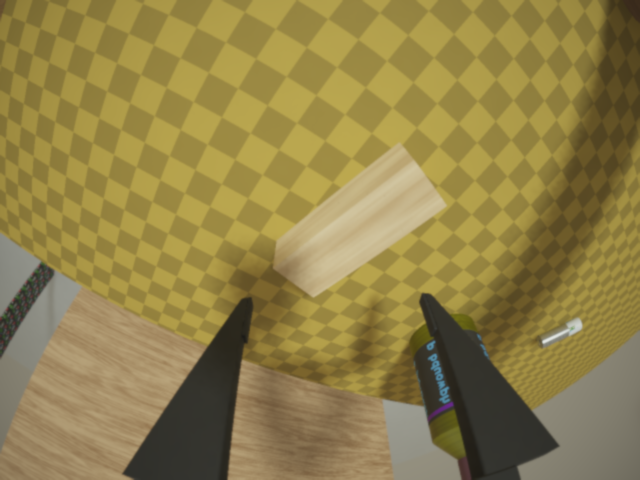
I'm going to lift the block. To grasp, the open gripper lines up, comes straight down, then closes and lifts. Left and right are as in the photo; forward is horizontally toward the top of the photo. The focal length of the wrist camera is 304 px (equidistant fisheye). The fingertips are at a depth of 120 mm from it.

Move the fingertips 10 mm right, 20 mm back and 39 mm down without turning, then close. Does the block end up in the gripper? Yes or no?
No
